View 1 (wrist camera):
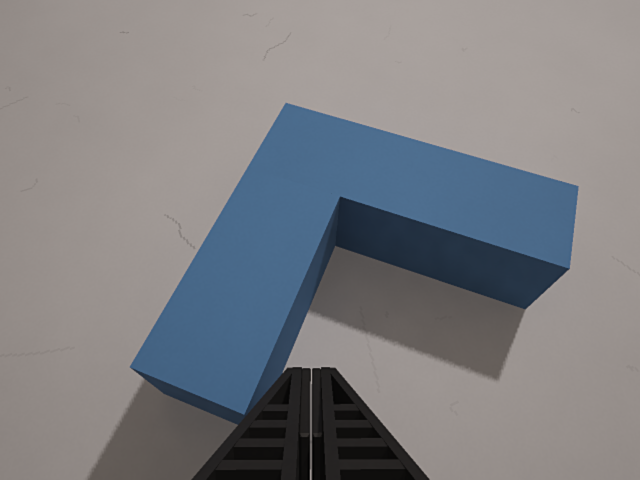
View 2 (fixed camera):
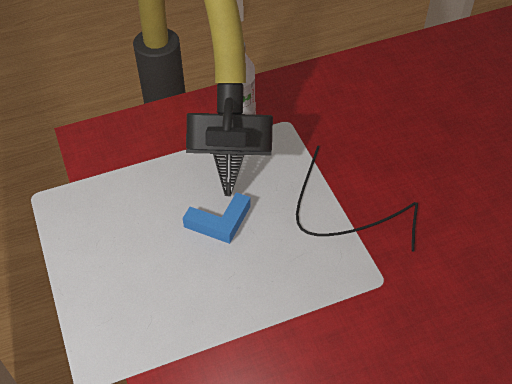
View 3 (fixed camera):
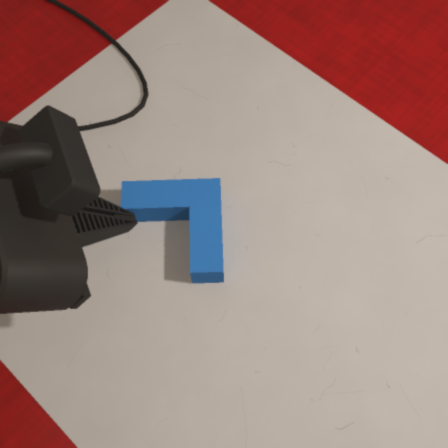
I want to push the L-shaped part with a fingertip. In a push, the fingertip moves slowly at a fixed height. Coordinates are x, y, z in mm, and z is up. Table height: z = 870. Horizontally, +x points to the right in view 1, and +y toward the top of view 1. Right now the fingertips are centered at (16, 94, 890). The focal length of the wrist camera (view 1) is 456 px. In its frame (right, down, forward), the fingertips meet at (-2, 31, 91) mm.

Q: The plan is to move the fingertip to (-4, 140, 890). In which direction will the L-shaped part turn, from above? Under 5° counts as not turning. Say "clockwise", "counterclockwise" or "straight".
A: clockwise

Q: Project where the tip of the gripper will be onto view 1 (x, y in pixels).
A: (233, 205)

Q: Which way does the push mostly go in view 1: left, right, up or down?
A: up

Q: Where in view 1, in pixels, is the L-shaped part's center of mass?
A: (346, 238)

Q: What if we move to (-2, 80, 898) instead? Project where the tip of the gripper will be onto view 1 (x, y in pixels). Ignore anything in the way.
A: (206, 472)

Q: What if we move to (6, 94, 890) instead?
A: (260, 395)

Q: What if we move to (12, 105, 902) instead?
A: (289, 324)

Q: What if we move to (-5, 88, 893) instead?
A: (199, 430)

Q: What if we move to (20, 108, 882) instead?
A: (328, 343)

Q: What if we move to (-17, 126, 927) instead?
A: (112, 146)
